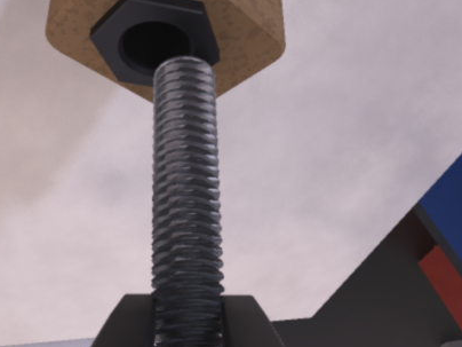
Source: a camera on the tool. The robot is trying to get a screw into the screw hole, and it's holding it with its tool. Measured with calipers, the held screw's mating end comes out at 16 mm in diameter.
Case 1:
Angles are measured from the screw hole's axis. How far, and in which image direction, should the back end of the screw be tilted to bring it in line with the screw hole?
2° to the left
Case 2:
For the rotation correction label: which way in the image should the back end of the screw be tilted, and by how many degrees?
Left, 2°
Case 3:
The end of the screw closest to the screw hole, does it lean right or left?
It leans left.
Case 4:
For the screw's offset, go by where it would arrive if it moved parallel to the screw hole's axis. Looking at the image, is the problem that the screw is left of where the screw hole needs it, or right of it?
It's right of it.
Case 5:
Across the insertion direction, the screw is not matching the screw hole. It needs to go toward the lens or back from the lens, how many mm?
Toward the lens, 6.0 mm.
